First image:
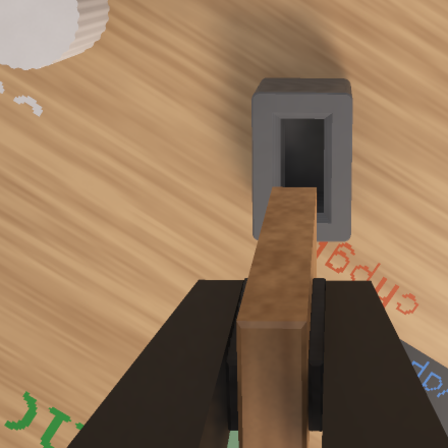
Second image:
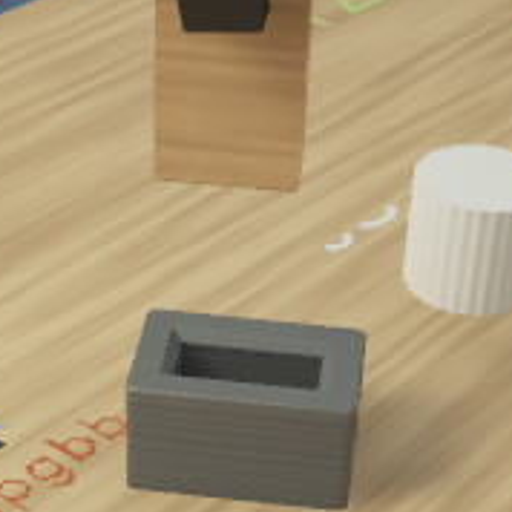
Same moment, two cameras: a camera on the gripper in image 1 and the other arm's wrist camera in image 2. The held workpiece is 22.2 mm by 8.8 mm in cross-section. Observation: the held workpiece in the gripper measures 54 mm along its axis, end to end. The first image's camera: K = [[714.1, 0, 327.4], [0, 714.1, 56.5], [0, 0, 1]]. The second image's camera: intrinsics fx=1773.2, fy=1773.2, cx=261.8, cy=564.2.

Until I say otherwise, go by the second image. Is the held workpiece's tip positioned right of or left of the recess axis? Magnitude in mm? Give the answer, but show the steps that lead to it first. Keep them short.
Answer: Leading end at [228, 174], recess at [249, 357]
Gap along the axis ≈ 33.6 mm
Pushed straight in, it lands at [222, 355]
Its miss has a component of 27.1 px left
Scale that way ≈ 5.98 px/mm
Offset = 27.1 / 5.98 = 4.5 mm
So: 4.5 mm left
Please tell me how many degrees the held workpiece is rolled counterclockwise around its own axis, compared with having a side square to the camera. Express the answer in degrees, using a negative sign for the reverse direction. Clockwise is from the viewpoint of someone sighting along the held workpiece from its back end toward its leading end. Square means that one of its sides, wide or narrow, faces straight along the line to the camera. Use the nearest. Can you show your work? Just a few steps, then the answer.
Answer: Across its leading end, its midline runs from [162, 168] to [295, 180]
Square to the camera, that would run from [161, 171] to [296, 177]
So it's rolled about 6° clockwise
So: -6
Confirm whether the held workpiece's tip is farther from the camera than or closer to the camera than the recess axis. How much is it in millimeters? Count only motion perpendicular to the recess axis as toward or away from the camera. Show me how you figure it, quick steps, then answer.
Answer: The second image: leading end at [228, 174], recess at [249, 357]
The first image: leading end at [295, 239], recess at [301, 168]
Let g be the gap along the axis, d the offset away from the second image's camera, and s the offset to the right in the second image
s ≈ -4.5 mm
In the second image it looks 28.0 mm out along the axis: 0.83 g + 0.56 d + 0.01 s = 28.0
In the first image it looks 0.8 mm across the axis (right is positive): -0.97 d - 0.24 s = 0.8
Solving: g = 33.6 mm, d = 0.3 mm
So: 0.3 mm farther
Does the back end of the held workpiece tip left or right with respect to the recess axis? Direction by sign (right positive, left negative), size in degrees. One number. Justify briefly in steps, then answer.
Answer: Leading end at [228, 174]
20 mm back along its center line: [233, 52]
If it were straight, that would be at [233, 52]
The difference has a component of 0.0 px right
At about 6.78 px/mm, that's 0.0 / 6.78 = 0.0 mm
Its back end leans asin(0.0 / 20) = 0° that way
So: 0
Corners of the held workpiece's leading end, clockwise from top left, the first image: [275, 189], [313, 189], [313, 288], [276, 288]
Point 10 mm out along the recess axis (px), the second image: [251, 306]
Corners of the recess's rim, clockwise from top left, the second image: [182, 332], [323, 347], [318, 383], [172, 368]
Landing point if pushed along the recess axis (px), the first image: [302, 186]
